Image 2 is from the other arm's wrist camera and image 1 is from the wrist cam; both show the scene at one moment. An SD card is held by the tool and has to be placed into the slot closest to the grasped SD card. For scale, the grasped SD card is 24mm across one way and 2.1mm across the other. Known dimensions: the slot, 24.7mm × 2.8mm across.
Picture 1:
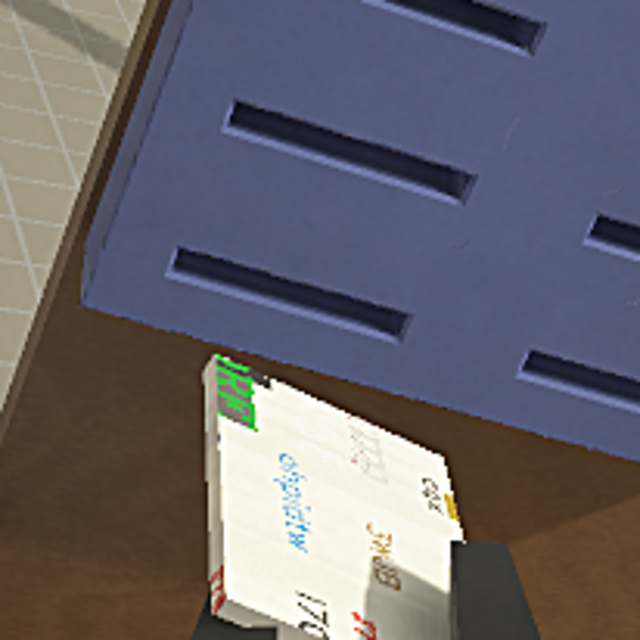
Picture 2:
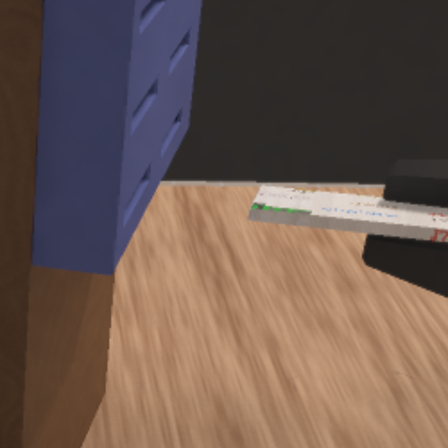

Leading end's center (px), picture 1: [325, 413]
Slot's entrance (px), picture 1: [291, 295]
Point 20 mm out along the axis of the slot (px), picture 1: [305, 407]
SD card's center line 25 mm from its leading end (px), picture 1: [353, 599]
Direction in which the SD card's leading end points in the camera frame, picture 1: [-0.08, -0.43, 0.90]
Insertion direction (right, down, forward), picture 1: [-0.08, -0.43, 0.90]
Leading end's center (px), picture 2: [254, 202]
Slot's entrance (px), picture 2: [137, 193]
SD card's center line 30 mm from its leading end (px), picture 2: [441, 221]
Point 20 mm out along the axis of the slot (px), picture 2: [252, 205]
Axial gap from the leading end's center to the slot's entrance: 20 mm
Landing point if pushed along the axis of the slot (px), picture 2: [139, 190]
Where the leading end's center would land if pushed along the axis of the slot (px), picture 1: [308, 300]
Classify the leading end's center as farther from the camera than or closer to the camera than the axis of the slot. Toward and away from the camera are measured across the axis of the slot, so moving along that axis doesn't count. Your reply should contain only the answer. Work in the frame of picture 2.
Farther
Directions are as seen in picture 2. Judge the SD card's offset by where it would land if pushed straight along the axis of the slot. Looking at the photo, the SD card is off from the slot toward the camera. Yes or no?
No
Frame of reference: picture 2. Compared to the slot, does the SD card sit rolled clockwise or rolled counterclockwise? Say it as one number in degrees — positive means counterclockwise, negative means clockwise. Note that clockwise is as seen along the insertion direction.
-10
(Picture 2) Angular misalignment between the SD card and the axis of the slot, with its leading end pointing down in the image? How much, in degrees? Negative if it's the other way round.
0
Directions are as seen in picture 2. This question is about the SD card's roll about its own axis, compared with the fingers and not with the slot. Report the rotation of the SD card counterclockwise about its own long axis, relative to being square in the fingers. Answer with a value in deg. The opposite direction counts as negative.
-31
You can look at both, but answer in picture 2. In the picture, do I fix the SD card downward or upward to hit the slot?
Fix it downward in the picture.
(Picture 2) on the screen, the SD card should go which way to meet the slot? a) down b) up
a
